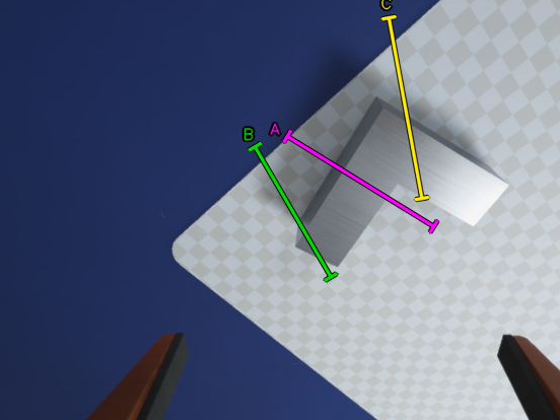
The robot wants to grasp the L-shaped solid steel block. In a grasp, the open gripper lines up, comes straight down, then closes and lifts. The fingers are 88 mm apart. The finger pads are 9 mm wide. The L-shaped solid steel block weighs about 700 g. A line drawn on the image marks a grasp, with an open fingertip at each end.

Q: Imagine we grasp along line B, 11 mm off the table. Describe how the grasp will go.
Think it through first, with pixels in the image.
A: Open fingertips: (254, 146) and (330, 276)
Way in: clear.
The fingers overlap it by 16 mm from their tips.
They meet a corner or a slope.
That's too steep for friction to hold.
Answer: It slips out as the fingers close.
